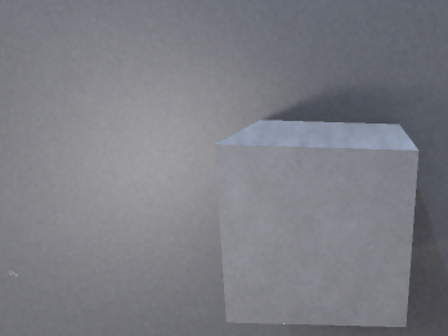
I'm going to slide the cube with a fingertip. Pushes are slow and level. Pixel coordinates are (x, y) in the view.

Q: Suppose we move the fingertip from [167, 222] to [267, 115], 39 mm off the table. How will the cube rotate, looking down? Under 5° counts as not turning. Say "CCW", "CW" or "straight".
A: CW
